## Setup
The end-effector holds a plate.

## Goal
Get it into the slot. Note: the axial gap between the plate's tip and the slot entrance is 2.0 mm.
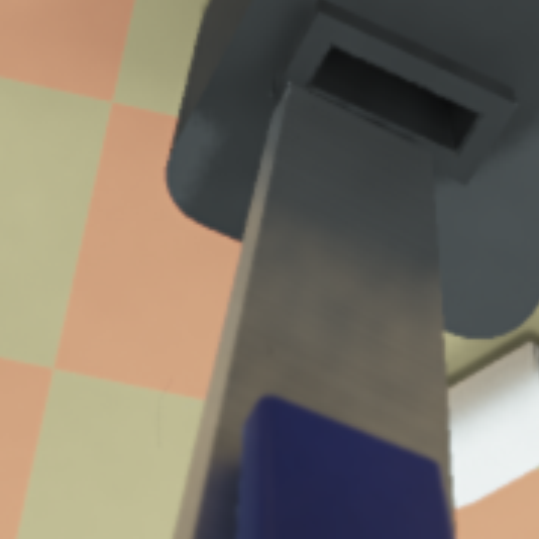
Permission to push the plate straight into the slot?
Not yet. Tilt the plate's rear end 3° right and 5° farther from the camera, pivoting on its tip. Shift the plate 6 mm right and 3 mm closer to the camera. Then push it straight in.
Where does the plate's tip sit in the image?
[352, 133]
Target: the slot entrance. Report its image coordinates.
[394, 101]
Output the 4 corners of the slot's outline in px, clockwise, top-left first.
[331, 46], [479, 115], [455, 153], [309, 86]
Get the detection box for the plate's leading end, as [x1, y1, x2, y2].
[272, 81, 432, 185]
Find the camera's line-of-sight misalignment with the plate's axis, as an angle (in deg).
26°
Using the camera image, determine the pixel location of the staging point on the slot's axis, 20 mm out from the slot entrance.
[404, 191]
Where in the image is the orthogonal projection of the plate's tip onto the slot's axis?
[395, 109]
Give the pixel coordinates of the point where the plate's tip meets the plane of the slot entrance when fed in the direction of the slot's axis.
[351, 125]
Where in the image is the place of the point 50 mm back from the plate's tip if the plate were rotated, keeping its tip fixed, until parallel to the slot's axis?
[364, 441]
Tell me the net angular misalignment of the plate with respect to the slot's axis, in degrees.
6°
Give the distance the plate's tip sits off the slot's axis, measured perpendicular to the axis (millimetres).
6 mm
